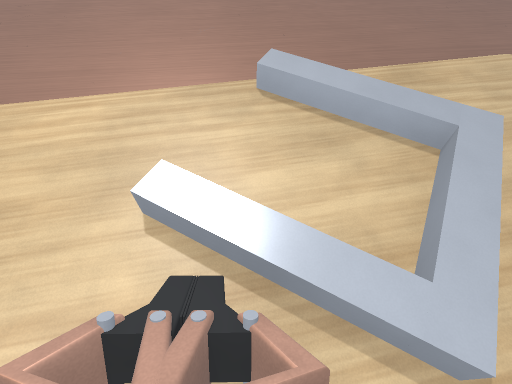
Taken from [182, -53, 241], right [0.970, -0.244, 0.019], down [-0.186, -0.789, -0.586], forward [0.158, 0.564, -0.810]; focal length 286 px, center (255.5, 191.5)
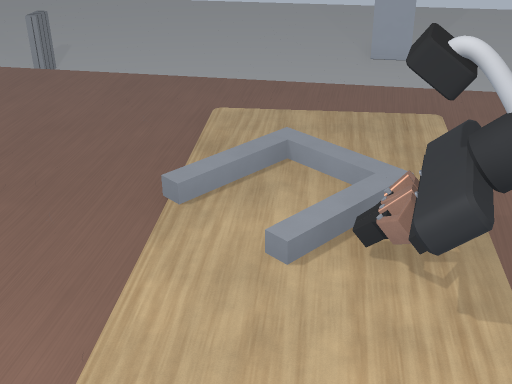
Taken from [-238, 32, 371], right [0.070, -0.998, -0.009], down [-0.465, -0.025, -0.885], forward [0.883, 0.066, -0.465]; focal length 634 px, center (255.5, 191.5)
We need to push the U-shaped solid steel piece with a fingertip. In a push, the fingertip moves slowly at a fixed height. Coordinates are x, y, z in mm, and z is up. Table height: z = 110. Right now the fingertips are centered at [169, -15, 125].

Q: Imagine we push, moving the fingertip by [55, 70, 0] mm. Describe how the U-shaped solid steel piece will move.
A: It slides, and turns clockwise by about 20° (seen from above).

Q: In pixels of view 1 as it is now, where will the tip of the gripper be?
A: [279, 147]

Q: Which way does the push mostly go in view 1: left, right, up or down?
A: up

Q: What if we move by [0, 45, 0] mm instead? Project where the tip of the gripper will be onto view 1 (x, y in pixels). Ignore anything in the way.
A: [185, 202]

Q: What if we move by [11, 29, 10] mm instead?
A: [211, 214]
